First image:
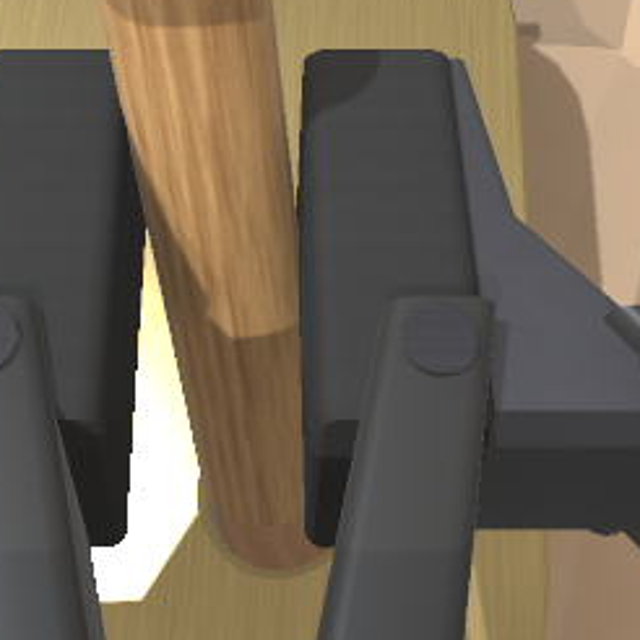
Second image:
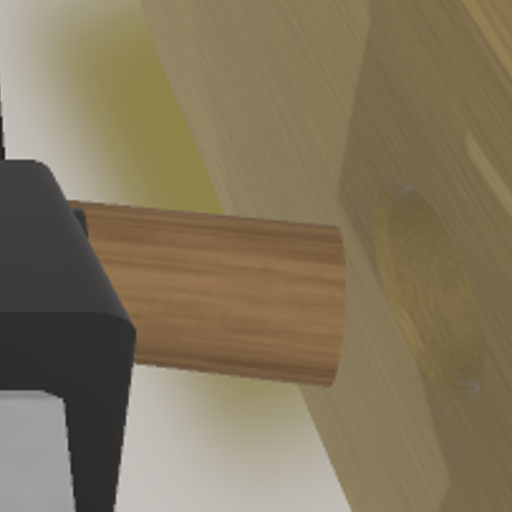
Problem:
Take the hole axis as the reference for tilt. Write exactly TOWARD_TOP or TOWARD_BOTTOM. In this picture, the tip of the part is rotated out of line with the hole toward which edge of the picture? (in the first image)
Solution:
TOWARD_BOTTOM

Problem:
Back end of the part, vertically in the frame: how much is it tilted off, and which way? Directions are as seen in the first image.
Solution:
22°, up

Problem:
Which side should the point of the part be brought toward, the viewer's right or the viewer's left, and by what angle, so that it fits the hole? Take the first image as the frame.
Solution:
The viewer's right, 2°

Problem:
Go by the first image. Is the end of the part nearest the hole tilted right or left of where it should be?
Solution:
left

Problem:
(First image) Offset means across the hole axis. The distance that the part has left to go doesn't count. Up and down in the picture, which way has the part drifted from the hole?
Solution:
Up

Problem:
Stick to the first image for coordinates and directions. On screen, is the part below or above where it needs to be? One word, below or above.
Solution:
above
